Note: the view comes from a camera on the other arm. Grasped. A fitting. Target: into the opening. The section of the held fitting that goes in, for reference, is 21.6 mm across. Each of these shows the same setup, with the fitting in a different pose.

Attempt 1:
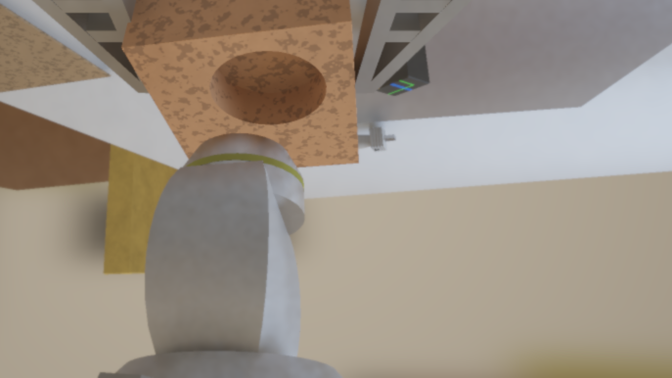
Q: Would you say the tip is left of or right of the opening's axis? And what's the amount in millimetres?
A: 4 mm left
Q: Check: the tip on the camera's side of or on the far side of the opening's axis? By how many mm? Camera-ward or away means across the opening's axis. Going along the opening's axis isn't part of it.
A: 3 mm to the far side
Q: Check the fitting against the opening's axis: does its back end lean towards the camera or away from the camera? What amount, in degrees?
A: 0°
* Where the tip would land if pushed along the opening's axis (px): (245, 99)
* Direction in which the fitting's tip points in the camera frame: [0.01, -0.82, 0.57]

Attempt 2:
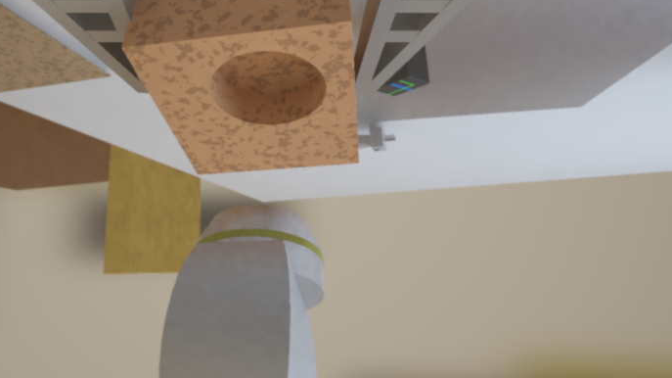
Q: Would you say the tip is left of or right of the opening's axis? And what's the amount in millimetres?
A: 1 mm left
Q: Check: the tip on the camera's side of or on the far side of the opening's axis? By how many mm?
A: 7 mm to the far side
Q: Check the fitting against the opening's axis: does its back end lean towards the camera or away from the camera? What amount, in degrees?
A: 4° towards
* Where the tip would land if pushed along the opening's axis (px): (263, 113)
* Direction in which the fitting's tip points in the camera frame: [0.04, -0.79, 0.61]

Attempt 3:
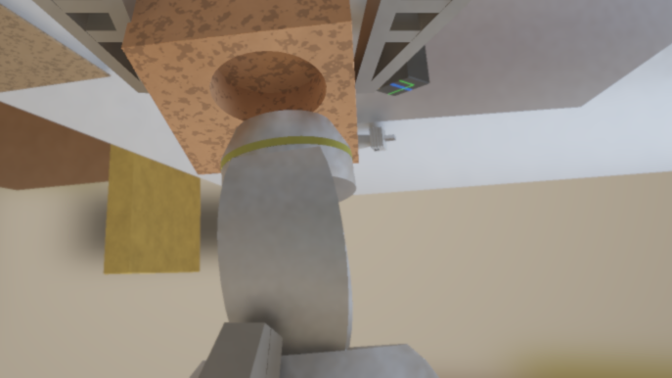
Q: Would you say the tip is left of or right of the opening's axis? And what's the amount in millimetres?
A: 3 mm right
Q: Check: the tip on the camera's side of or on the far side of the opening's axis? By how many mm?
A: 3 mm to the camera's side
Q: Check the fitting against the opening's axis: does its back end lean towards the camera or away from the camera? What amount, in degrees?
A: 11° away
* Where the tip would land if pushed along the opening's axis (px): (283, 80)
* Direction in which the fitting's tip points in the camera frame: [-0.08, -0.91, 0.40]

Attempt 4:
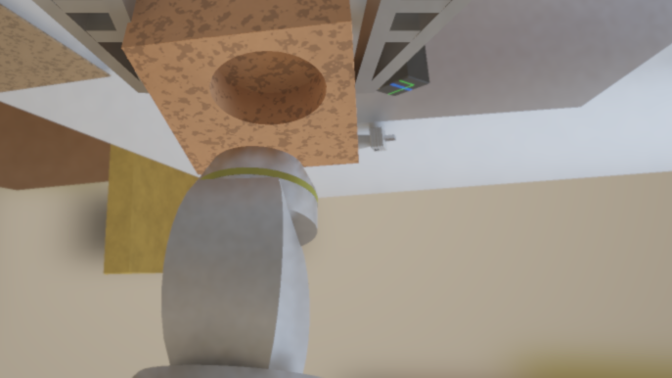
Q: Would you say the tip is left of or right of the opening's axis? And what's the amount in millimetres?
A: 1 mm left
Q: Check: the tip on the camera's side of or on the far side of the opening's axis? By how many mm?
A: 5 mm to the far side
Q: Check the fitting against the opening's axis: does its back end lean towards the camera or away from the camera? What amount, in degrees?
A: 1° away
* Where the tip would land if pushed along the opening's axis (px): (259, 107)
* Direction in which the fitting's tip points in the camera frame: [0.06, -0.84, 0.55]

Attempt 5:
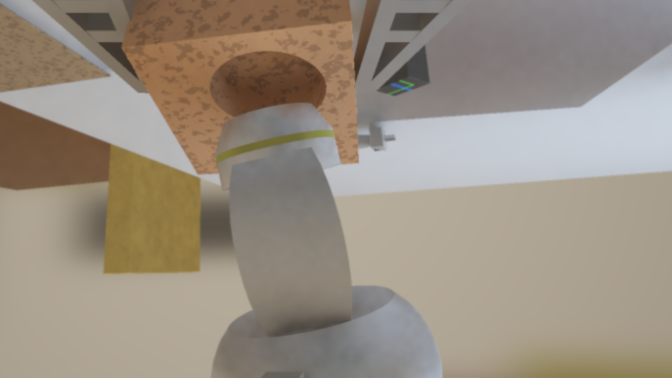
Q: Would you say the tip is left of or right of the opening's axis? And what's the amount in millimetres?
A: 0 mm
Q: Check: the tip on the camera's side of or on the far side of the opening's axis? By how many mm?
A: 0 mm
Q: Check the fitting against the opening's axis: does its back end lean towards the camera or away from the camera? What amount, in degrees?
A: 26° away
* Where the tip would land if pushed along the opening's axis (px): (268, 91)
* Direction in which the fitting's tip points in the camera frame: [-0.21, -0.97, 0.14]
